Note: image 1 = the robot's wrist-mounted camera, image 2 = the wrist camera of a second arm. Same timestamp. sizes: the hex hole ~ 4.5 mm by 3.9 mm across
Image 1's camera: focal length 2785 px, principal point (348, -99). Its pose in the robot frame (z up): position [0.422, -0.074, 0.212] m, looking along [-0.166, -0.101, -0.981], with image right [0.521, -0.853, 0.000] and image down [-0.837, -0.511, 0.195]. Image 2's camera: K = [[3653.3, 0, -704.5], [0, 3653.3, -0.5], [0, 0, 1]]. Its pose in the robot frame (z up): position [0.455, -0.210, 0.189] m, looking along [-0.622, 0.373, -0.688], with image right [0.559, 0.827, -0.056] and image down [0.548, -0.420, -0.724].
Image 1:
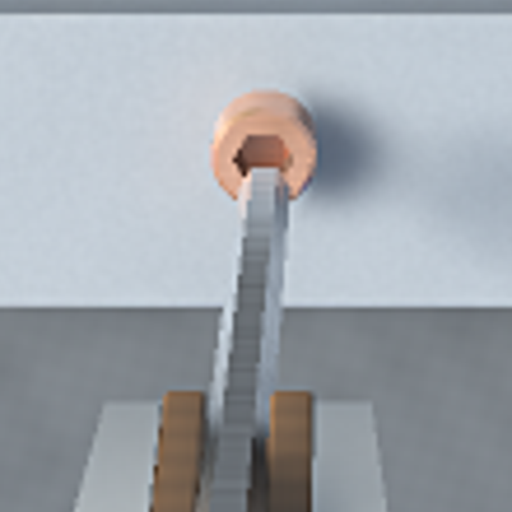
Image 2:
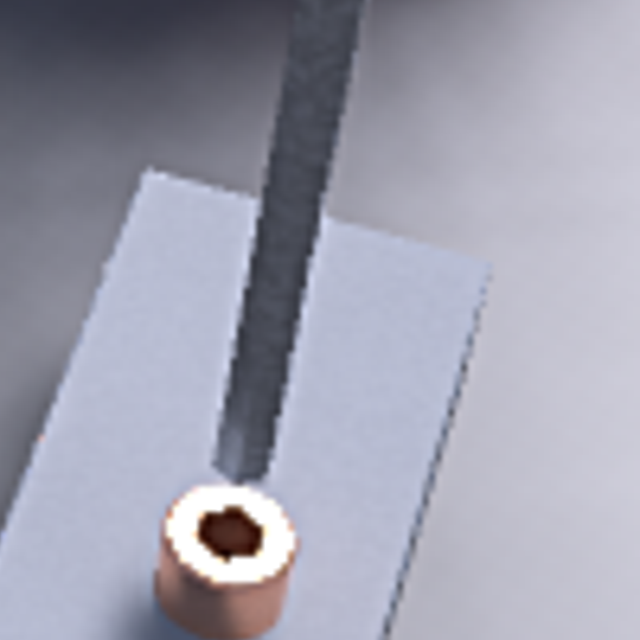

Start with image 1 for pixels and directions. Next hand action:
It's lined up and straight, so slide it straight in.
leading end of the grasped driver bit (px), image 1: (265, 187)
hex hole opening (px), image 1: (263, 159)
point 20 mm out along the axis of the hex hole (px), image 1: (254, 247)
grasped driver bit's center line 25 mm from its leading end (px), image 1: (252, 307)
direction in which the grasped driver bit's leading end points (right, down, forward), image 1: [0.00, -0.19, 0.98]
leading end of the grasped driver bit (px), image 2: (242, 464)
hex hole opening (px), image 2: (230, 533)
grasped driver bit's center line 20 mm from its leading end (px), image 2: (289, 224)
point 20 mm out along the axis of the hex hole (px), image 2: (274, 303)
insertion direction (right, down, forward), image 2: [0.06, 0.72, 0.69]
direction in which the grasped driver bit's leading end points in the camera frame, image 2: [0.05, 0.72, 0.69]
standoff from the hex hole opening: 6.6 mm
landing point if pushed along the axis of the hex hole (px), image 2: (228, 537)
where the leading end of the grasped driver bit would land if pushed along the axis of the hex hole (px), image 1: (267, 160)
